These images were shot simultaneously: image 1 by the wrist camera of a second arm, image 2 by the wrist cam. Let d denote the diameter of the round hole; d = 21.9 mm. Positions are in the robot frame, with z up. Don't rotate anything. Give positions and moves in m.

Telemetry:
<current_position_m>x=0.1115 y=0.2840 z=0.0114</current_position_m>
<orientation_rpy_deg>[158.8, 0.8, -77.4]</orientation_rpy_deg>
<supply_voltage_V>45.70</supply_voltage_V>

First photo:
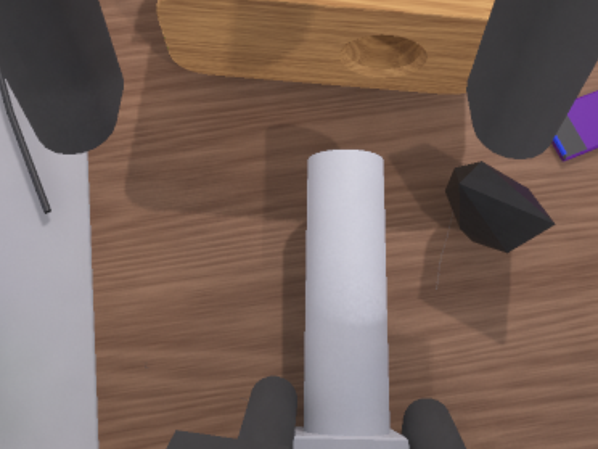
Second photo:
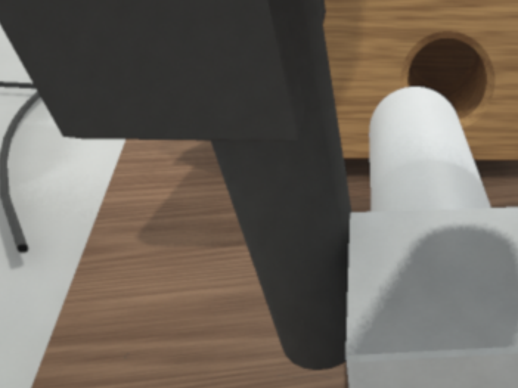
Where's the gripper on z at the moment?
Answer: 0.0114
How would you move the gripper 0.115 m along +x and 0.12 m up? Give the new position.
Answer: x=0.2265 y=0.2840 z=0.1314
